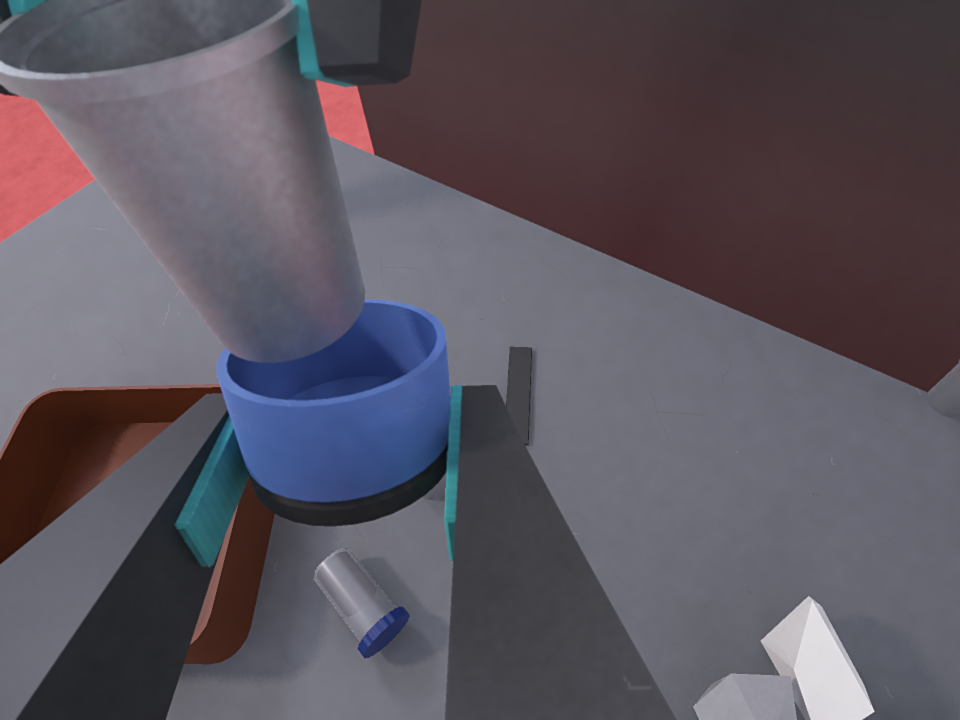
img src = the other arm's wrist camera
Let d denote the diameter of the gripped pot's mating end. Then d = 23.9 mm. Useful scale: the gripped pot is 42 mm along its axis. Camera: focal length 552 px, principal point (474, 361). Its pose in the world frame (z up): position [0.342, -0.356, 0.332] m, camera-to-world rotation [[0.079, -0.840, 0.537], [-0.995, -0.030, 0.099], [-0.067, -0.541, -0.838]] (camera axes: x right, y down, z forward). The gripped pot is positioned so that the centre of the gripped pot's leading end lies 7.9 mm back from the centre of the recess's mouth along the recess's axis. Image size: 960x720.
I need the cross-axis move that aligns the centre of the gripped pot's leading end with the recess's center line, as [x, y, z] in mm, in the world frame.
[1.5, -5.3, -0.7]
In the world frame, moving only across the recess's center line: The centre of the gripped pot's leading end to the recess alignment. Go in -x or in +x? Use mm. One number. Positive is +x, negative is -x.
2
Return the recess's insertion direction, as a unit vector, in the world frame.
[-0.46, -0.02, -0.89]
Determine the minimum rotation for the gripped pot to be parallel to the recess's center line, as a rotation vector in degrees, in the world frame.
[0, 21, 0]
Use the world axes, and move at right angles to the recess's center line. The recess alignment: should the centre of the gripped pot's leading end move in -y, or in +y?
-y
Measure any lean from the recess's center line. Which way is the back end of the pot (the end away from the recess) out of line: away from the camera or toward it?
Toward it
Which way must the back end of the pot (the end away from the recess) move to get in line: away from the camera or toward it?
Away from the camera
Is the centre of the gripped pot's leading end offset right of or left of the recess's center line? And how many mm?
left, 6 mm
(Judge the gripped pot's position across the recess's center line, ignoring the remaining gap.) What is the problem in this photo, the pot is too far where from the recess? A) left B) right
A
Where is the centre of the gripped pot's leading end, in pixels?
(290, 304)
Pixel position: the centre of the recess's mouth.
(335, 343)
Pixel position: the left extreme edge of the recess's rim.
(226, 363)
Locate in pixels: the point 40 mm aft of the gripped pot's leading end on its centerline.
(161, 27)
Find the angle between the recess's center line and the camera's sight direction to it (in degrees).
63.9°
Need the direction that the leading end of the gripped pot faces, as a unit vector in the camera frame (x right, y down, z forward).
[0.07, 0.63, 0.77]
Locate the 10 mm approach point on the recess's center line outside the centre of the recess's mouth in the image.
(324, 287)
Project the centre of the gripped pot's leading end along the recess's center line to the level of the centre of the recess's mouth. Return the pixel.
(300, 348)
